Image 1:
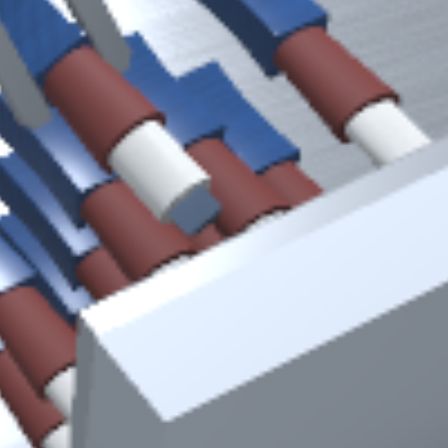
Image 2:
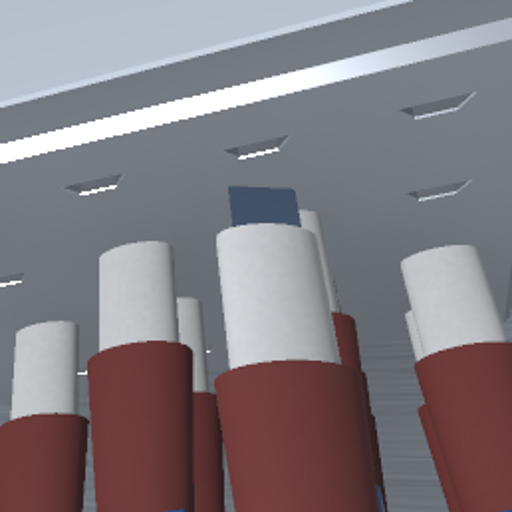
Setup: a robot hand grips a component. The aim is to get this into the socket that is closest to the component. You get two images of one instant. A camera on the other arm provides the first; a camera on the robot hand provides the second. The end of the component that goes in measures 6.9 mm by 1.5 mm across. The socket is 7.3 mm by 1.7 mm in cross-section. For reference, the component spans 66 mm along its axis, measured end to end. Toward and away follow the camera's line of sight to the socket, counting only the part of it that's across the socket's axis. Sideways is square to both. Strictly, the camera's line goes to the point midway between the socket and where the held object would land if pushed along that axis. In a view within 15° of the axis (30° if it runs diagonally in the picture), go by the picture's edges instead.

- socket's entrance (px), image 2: [257, 148]
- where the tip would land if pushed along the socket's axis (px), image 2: [251, 134]
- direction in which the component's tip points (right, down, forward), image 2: [-0.04, -0.83, 0.56]
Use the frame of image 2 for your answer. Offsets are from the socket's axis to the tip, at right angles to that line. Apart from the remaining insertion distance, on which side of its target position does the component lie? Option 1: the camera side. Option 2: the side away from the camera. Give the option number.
1
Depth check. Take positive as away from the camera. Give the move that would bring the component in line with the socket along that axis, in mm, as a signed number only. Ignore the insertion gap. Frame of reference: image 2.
+2.5
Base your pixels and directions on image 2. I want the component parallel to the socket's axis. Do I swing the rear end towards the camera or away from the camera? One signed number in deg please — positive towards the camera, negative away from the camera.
+1
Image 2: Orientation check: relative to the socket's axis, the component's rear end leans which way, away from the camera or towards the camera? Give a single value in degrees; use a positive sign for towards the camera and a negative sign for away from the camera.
-1
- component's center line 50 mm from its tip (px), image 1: [34, 34]
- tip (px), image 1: [206, 224]
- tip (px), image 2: [259, 191]
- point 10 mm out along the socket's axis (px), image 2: [268, 224]
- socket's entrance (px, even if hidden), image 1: [232, 268]
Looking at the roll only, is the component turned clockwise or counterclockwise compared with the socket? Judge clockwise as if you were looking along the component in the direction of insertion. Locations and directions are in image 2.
clockwise
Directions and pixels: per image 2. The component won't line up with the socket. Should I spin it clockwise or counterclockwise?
Spin it 25° counterclockwise.
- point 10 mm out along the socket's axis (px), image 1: [195, 226]
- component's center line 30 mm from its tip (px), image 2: [304, 494]
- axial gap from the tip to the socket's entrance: 7.6 mm
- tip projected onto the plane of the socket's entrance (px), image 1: [235, 256]
